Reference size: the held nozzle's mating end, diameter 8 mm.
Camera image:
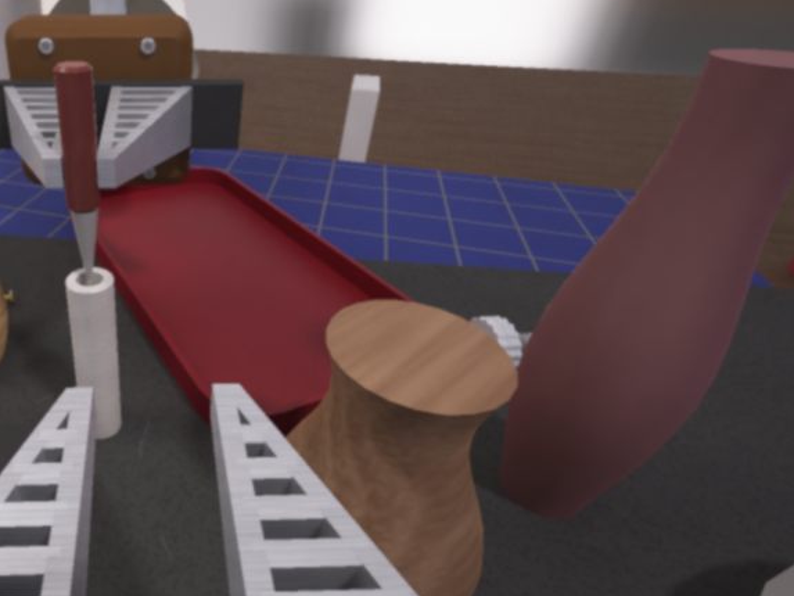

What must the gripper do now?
It's lined up and straight, so slide it straight in.
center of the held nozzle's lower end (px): (89, 278)
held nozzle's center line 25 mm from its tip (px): (83, 202)
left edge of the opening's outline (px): (75, 280)
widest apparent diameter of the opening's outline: 28 px
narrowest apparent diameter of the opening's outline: 15 px
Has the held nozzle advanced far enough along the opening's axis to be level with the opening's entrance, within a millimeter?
yes
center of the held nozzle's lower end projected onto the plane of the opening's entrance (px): (89, 278)
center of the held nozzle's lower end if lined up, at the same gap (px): (89, 278)
